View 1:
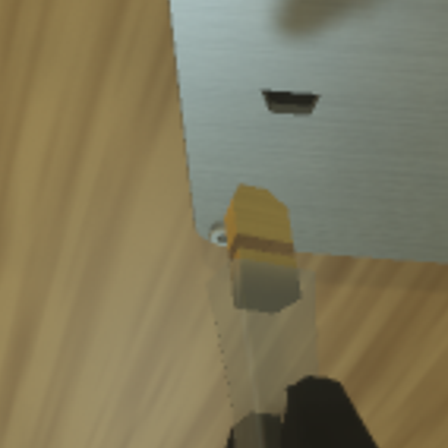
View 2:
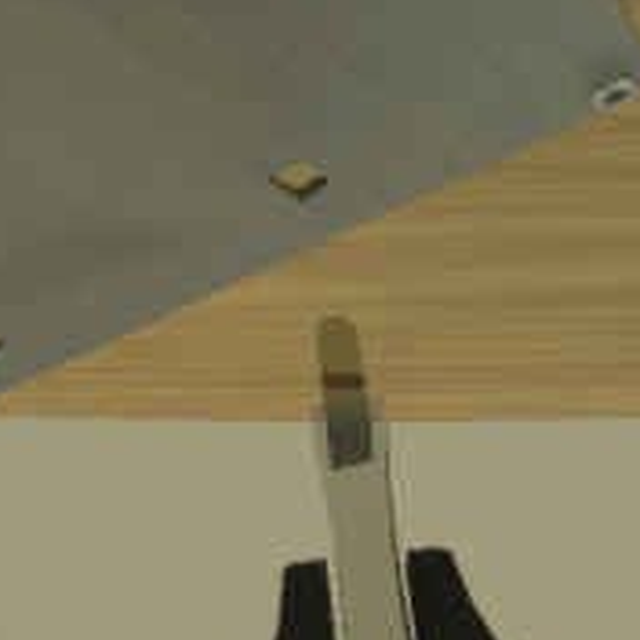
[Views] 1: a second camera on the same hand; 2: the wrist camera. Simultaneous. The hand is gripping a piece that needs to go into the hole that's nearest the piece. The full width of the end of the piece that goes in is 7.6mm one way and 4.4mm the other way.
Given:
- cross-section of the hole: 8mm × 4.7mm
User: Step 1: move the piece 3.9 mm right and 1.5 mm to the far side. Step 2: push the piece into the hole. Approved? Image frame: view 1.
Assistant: No. Swing the piece's tail end 12 deg left, pivoting on its tip. Twist it 29 deg counterclockwise, as seen from its tail end. Then make that move, and push it straight in.

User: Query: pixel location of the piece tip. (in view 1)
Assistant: (249, 191)

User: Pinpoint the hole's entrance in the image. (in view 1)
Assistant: (290, 103)

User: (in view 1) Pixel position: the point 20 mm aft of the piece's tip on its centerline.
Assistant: (268, 338)

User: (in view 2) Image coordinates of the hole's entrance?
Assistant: (300, 181)

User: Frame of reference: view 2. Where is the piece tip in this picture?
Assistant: (334, 324)

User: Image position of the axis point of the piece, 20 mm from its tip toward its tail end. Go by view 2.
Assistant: (356, 493)

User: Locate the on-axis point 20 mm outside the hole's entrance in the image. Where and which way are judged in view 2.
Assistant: (340, 345)

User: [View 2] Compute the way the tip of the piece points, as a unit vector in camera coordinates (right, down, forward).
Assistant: [-0.11, -0.80, 0.60]

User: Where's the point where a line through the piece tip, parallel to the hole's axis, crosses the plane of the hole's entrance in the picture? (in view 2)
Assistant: (304, 199)

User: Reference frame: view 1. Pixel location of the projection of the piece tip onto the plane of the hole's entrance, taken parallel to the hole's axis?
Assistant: (262, 92)

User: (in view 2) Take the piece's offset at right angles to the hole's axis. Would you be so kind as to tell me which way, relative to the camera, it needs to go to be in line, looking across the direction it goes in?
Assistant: Toward the camera

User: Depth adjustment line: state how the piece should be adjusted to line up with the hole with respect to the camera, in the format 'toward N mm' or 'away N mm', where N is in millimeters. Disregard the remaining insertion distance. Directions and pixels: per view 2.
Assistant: toward 4.2 mm
